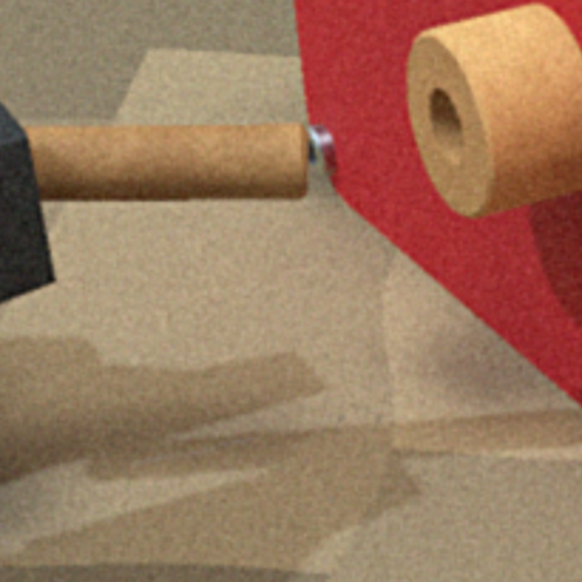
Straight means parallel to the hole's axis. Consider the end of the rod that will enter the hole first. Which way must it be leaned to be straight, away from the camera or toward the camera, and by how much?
Away from the camera, 19.0°
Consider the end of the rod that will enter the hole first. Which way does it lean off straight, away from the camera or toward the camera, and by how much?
Toward the camera, 19.0°
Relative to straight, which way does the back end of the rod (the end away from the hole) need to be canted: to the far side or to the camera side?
Camera side
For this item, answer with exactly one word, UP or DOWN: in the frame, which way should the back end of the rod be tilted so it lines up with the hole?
DOWN
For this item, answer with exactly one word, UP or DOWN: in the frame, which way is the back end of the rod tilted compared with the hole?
UP
